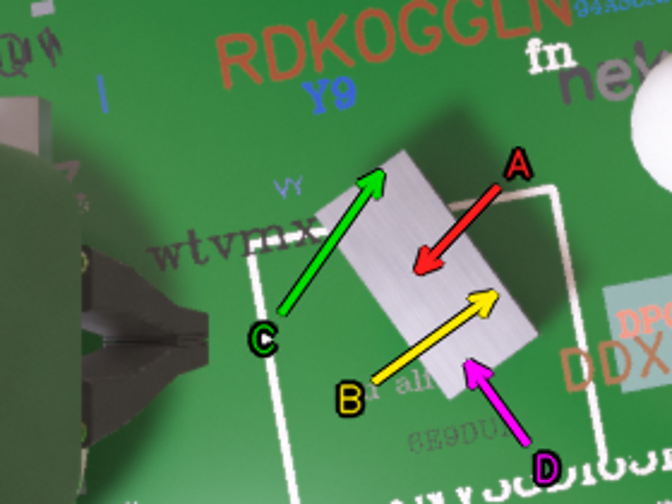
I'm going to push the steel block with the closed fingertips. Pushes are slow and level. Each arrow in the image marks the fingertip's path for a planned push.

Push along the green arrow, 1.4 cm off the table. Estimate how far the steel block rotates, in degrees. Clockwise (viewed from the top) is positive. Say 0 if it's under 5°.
33
